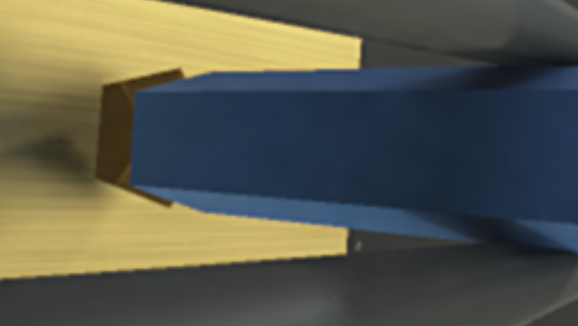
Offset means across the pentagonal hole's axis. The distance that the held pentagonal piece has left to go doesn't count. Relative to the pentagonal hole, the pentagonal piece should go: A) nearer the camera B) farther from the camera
B

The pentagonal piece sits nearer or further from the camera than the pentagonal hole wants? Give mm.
Nearer, 5 mm.

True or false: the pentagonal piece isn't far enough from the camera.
True
